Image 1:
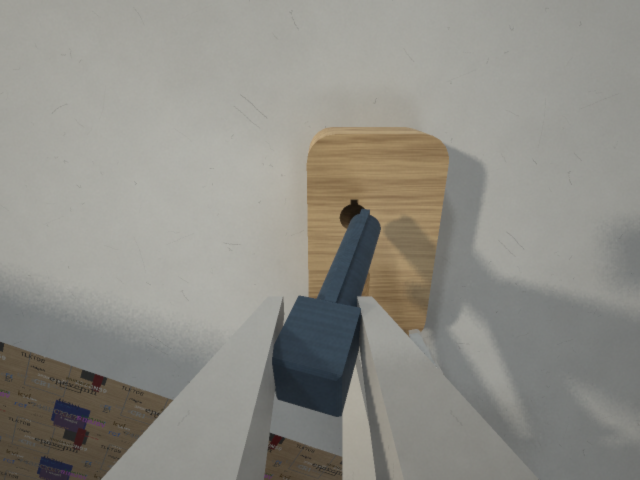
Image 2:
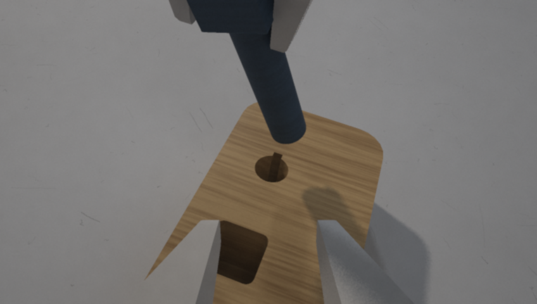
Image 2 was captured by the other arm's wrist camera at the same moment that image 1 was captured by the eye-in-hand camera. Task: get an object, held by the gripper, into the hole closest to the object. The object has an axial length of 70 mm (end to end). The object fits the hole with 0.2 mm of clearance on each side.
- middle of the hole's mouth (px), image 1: (353, 217)
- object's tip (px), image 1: (365, 227)
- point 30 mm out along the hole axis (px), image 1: (361, 244)
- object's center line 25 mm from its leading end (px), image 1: (350, 267)
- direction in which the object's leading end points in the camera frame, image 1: [0.30, -0.57, 0.77]
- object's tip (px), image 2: (288, 129)
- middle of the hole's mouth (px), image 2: (271, 168)
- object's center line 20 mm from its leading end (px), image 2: (274, 89)
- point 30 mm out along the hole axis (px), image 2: (283, 109)
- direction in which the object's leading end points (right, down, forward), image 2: [0.25, 0.55, 0.80]
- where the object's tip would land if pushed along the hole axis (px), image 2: (280, 165)
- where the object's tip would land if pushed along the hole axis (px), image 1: (359, 211)

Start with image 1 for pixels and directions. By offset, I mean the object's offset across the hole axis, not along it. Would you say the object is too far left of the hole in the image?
No

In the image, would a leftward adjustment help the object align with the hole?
Yes

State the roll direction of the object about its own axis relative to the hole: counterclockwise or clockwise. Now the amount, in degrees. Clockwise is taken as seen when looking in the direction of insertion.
0°

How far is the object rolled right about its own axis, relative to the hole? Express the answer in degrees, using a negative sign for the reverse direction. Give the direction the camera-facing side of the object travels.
0

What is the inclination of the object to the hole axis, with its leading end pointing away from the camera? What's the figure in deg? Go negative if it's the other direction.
-7

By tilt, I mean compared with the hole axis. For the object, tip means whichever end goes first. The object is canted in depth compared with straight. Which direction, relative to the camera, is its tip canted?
Toward the camera

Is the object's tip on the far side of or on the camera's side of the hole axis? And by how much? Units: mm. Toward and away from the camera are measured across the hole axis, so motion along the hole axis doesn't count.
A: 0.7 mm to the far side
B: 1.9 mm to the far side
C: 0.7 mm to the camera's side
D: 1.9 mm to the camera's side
D

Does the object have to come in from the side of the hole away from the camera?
No

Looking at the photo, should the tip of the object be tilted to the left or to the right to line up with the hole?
To the left.

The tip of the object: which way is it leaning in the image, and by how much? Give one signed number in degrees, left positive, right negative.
-21°

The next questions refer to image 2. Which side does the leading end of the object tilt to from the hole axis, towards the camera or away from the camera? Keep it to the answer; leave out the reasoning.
away

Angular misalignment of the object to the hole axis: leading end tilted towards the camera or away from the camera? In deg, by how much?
11° away

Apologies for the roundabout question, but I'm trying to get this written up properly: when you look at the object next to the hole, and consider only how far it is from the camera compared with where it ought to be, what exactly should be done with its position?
Move it closer to the camera

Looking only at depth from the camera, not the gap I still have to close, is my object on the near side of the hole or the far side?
It's on the far side.
